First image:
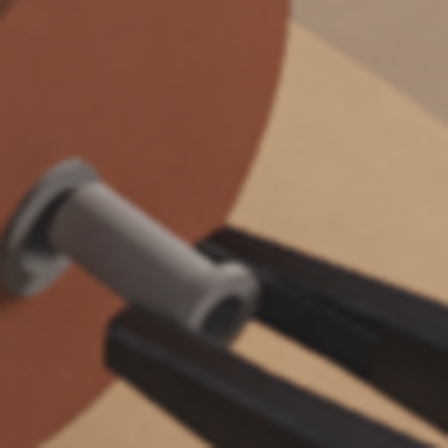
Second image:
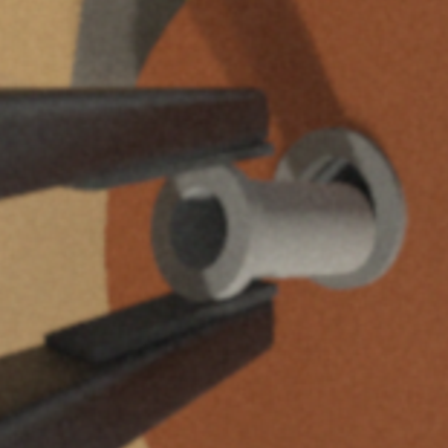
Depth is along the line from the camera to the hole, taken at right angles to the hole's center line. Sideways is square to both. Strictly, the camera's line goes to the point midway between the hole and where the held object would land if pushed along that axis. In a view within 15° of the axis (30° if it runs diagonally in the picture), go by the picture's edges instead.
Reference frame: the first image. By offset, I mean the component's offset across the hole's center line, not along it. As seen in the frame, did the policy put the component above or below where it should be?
Above

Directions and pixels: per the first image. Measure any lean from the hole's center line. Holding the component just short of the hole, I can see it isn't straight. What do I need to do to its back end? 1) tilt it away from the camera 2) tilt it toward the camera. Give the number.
1

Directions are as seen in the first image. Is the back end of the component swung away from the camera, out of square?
No

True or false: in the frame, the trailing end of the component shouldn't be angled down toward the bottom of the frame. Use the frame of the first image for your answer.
True
